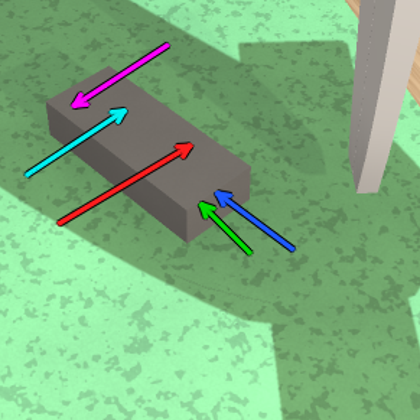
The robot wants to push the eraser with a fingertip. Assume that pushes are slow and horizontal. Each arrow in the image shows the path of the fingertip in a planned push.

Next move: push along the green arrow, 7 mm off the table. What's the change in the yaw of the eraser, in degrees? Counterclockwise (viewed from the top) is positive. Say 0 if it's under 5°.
0
